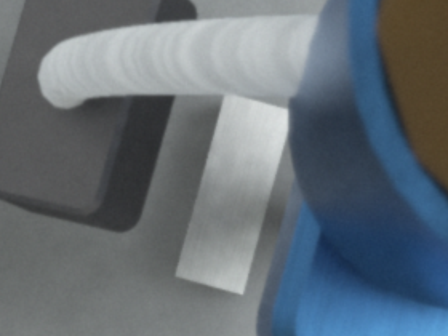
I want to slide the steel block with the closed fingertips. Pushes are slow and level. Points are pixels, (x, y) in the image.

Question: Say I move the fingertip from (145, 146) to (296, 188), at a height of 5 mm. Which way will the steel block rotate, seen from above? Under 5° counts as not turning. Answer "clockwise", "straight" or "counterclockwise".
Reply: clockwise
